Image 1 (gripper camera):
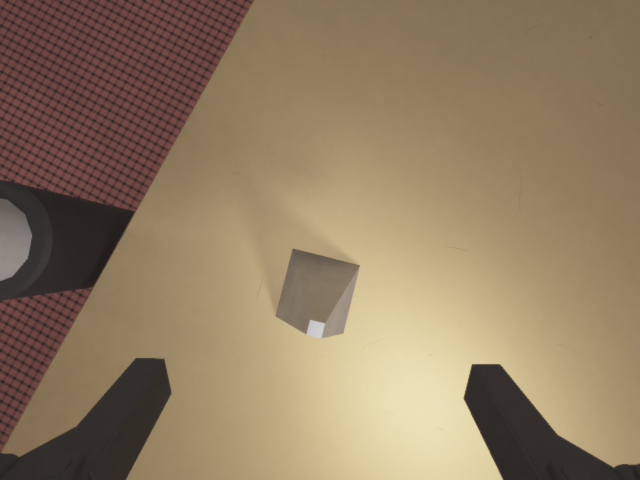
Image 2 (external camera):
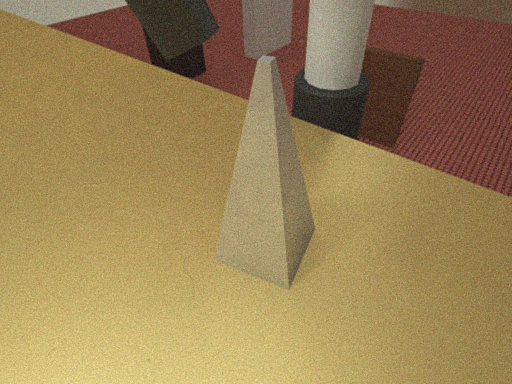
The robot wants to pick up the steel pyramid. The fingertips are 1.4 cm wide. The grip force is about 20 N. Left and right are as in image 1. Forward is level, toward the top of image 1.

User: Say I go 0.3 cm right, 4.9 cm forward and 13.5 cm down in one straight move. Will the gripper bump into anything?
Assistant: Yes.
